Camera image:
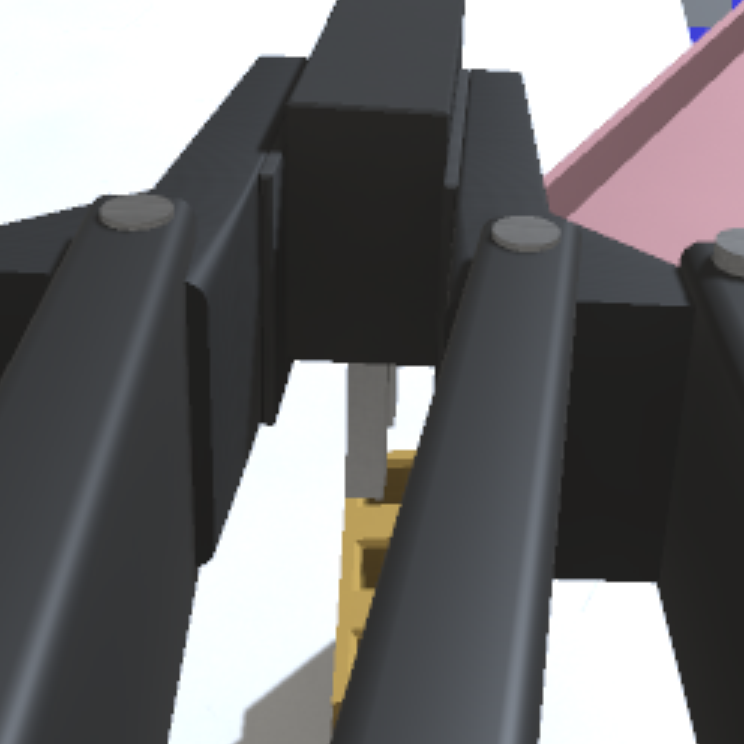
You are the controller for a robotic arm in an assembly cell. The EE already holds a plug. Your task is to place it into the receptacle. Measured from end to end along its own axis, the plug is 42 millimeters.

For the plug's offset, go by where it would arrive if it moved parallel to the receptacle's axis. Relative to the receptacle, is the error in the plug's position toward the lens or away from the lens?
Away from the lens
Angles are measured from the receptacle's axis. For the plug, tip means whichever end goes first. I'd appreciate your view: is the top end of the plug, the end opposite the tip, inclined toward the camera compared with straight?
No
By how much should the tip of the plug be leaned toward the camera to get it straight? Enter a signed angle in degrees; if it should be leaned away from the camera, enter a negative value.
-11°
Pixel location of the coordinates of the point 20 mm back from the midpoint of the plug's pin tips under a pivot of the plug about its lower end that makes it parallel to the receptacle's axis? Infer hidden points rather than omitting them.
(365, 270)
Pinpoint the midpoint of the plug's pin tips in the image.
(378, 417)
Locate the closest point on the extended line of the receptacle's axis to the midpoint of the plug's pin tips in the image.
(375, 438)
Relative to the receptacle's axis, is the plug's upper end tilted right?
Yes
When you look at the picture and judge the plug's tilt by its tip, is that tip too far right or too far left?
The tip is too far left.
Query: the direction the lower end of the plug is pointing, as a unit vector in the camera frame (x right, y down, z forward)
[-0.09, 0.92, 0.38]
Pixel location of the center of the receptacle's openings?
(385, 563)
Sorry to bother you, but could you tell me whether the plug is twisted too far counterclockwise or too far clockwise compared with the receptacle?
Clockwise
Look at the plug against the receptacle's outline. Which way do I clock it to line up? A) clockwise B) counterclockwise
B
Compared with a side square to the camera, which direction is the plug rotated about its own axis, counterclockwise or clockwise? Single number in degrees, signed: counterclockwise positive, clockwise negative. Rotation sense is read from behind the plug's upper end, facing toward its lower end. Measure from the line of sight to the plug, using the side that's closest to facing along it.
-5
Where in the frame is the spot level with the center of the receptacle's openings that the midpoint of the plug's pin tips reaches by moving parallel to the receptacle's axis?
(388, 541)
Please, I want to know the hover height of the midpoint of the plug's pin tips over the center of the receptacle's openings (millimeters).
19.9
